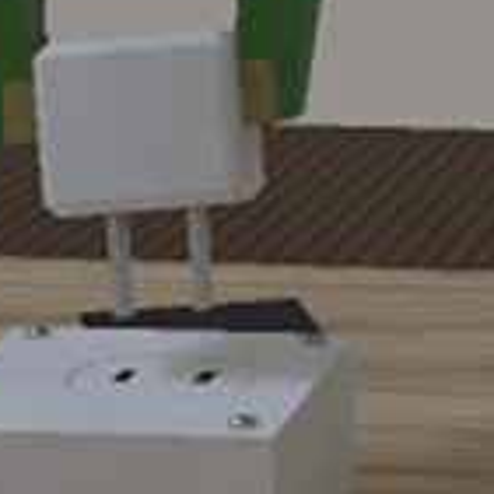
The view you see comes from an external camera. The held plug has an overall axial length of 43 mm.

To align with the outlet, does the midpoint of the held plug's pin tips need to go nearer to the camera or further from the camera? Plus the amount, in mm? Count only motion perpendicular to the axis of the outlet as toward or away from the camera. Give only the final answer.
0.1 mm further
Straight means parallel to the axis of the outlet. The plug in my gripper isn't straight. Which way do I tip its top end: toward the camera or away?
Toward the camera.
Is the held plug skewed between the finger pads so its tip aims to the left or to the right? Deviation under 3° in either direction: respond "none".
none
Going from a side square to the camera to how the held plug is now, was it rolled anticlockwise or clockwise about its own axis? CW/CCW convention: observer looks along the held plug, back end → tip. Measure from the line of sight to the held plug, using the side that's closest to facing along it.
Clockwise
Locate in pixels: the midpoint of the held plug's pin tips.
[164, 312]
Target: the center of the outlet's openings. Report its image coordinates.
[165, 376]
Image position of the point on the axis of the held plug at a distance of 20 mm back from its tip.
[154, 184]
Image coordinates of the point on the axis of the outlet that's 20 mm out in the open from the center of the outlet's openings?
[163, 250]
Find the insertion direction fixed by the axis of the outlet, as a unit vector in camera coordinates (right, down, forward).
[-0.01, 0.99, 0.13]
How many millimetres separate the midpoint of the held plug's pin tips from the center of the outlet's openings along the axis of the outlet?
10.1 mm
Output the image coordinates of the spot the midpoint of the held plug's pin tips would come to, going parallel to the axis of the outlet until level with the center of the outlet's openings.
[165, 376]
